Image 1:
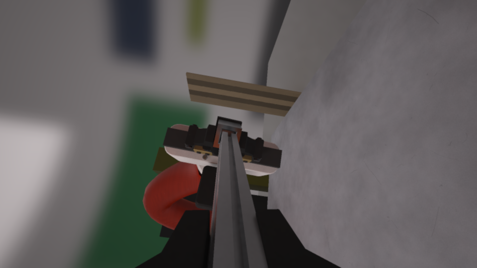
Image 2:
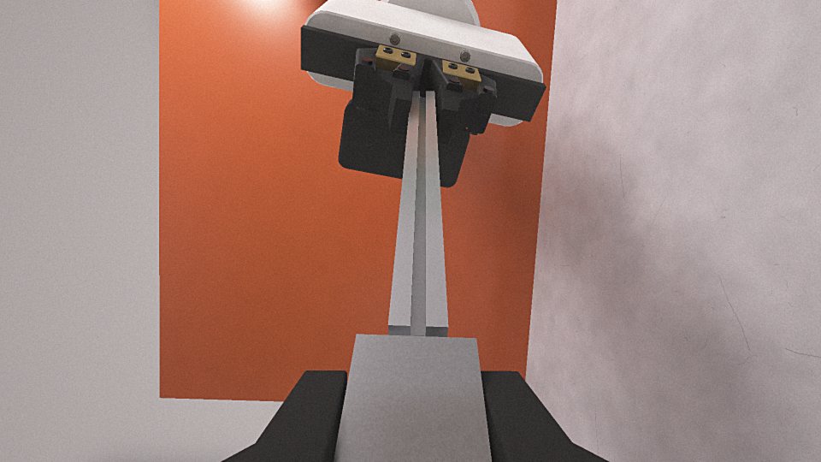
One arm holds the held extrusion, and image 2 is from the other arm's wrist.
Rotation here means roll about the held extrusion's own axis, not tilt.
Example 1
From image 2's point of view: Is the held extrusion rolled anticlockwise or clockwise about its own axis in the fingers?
Anticlockwise
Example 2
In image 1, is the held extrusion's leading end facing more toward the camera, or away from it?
Away
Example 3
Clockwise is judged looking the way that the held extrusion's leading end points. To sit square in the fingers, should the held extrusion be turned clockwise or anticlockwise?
Anticlockwise
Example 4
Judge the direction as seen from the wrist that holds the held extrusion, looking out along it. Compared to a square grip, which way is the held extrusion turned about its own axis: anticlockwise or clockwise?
Clockwise
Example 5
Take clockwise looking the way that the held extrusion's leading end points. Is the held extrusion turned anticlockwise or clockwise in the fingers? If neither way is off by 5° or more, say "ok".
Clockwise
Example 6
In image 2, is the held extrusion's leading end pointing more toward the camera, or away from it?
Toward
